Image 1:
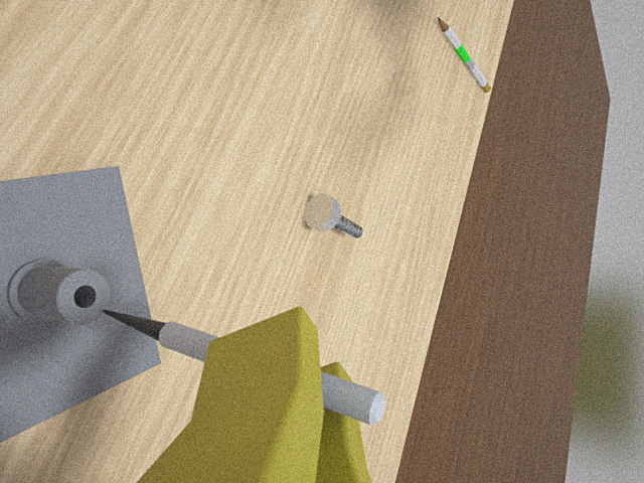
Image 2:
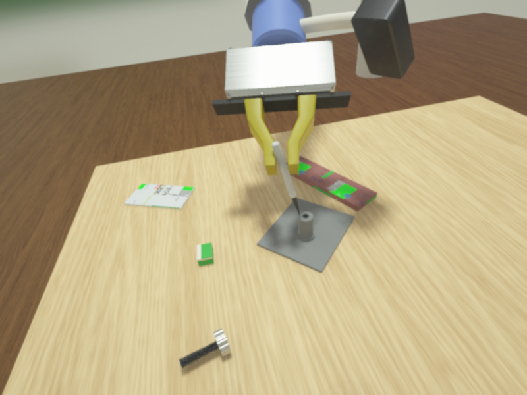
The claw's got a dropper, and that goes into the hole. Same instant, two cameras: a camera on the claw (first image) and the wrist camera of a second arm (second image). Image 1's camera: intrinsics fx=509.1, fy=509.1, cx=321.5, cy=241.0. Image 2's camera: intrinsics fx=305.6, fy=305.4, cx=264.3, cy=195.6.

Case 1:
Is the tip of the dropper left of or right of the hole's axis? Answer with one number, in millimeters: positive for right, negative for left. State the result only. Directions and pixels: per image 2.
-6
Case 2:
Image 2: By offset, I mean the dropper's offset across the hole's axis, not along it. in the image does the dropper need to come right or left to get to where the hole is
right
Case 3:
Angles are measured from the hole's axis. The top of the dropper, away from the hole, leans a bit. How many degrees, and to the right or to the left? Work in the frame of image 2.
13.3° to the left
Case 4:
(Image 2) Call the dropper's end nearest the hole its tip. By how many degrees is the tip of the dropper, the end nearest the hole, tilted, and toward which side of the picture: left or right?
13.3° to the right
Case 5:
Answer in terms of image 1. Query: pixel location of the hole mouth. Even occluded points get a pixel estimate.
(85,296)
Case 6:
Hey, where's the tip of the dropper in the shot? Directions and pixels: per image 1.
(104,311)
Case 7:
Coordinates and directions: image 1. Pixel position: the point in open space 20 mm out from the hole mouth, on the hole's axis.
(123,301)
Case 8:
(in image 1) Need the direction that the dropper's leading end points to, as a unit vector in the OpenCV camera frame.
[-0.86, -0.17, 0.48]
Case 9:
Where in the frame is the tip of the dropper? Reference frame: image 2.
(299,214)
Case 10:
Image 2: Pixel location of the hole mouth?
(305,216)
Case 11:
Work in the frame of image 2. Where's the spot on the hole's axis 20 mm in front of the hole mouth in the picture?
(305,201)
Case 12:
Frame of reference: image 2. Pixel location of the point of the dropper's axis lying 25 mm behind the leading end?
(293,196)
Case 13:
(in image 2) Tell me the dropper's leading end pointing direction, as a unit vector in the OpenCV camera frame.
[0.31, 0.76, 0.57]
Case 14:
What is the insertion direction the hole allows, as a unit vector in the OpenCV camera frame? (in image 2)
[0.09, 0.78, 0.62]
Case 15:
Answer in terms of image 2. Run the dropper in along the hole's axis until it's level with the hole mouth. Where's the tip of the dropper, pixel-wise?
(299,216)
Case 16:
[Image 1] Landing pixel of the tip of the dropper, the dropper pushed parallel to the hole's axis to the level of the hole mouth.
(99,310)
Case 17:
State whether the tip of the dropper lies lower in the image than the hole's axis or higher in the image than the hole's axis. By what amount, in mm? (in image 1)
3 mm lower
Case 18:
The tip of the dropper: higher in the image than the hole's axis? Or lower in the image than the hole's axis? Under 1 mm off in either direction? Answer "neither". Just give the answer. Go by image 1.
Lower
